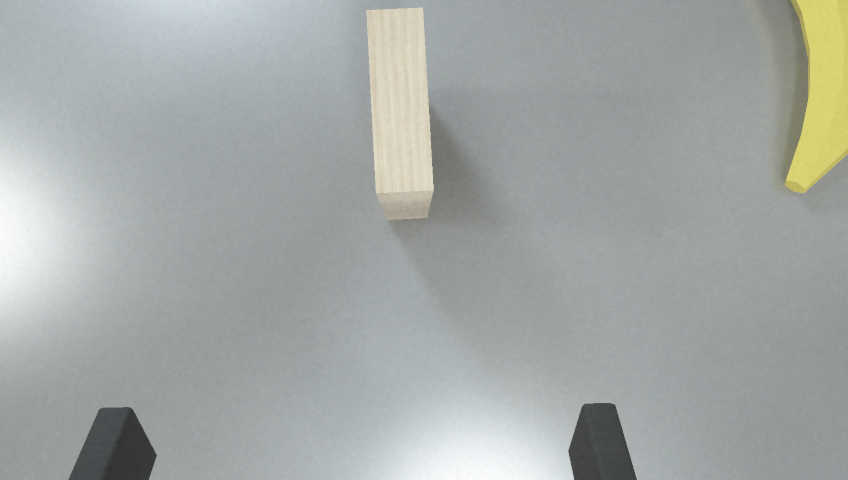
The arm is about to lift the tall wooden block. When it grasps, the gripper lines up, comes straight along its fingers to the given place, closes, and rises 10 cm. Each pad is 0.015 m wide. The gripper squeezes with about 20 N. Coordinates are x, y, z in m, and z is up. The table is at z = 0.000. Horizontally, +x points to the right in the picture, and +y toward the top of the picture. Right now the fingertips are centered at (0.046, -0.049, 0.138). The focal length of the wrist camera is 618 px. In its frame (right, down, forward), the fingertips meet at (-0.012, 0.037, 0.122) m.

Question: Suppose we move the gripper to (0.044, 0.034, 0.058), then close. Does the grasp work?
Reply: Yes

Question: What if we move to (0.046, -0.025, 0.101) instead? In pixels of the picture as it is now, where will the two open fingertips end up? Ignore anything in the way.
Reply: (211, 304) and (535, 303)

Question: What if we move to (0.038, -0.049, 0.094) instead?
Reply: (185, 394) and (499, 391)

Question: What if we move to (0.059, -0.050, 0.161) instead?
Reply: (164, 478) and (689, 473)
